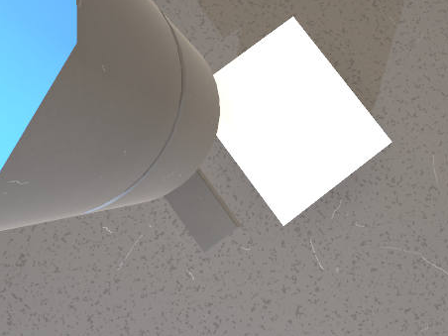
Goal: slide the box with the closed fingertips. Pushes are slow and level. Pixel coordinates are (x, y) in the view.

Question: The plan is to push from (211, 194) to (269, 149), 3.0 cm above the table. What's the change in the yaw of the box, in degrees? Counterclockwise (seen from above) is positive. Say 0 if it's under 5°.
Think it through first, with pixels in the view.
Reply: In the view, it goes mostly right.
The center of mass is at (292, 129).
The push's line passes through the center of mass.
Pushing right, through the center of mass, slides it with almost no turn.
Answer: 0
